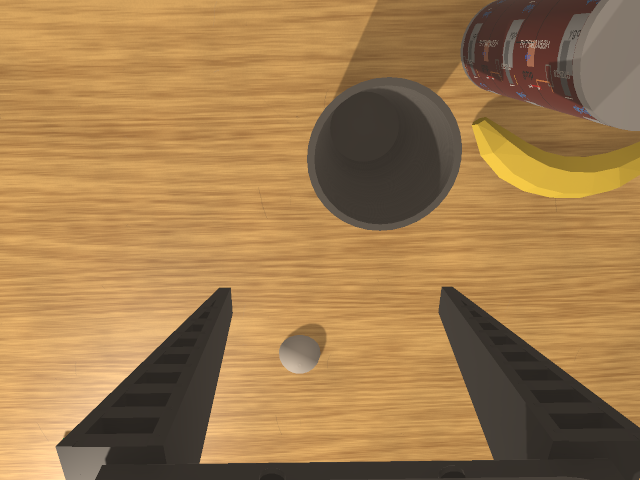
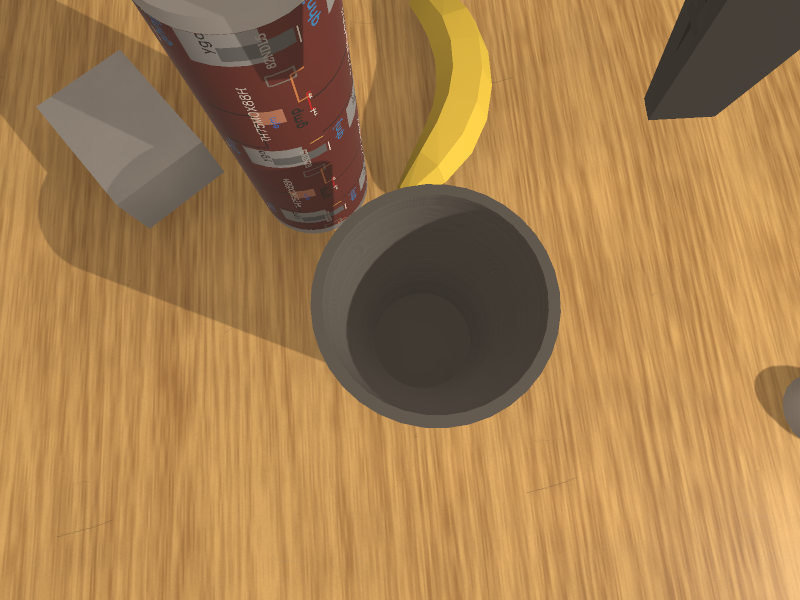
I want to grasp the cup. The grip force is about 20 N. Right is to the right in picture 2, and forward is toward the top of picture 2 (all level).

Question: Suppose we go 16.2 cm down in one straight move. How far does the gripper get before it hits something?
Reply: About 6.7 cm
